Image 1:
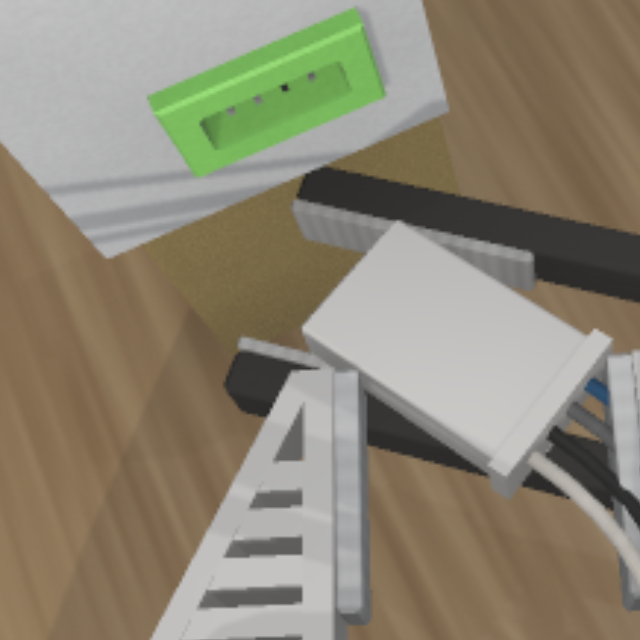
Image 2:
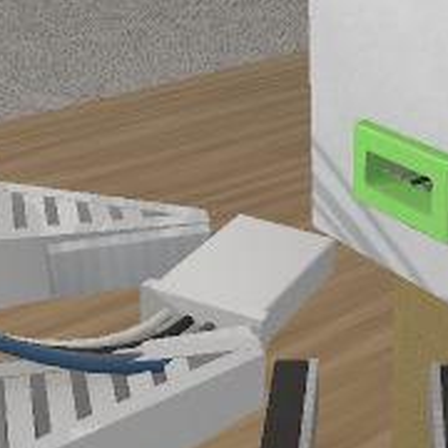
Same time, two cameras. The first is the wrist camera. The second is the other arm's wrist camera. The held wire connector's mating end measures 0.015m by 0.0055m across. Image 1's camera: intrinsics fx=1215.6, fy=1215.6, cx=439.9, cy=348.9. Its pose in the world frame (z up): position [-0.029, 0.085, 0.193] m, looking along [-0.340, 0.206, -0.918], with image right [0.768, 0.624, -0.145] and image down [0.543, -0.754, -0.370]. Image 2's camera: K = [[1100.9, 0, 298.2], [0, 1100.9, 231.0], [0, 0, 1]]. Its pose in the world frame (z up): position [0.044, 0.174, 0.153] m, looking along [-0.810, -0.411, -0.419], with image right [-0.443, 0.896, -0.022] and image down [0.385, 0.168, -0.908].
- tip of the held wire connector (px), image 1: (352, 284)
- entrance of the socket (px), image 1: (276, 106)
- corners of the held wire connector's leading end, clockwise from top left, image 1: (396, 216), (403, 245), (309, 353), (298, 327)
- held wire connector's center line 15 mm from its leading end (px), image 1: (474, 363)
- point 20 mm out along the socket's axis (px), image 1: (343, 266)
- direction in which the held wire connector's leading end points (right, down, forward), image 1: [-0.79, -0.51, 0.34]
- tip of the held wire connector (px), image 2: (286, 242)
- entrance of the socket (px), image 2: (397, 182)
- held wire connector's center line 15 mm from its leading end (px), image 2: (236, 288)
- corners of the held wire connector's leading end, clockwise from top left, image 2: (239, 212), (336, 238), (333, 273), (237, 247)
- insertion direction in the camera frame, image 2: [0.82, -0.26, 0.51]
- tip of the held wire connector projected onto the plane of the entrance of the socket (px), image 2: (396, 207)
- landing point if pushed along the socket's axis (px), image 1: (287, 128)
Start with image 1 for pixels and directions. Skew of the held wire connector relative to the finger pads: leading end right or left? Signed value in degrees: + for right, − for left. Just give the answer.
-50
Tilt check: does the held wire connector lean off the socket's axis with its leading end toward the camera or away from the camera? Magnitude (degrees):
1 deg away
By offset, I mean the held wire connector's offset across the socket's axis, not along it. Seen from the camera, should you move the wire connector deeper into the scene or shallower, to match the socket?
Shallower
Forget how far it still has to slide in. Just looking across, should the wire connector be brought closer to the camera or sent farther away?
closer
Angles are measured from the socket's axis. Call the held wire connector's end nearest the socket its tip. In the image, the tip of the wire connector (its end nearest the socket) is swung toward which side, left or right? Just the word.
left
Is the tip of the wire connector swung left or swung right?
It's swung left.
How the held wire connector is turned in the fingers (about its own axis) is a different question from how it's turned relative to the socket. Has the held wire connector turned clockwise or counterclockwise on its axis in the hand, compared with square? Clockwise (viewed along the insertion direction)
counterclockwise
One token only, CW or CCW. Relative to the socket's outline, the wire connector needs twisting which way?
CCW
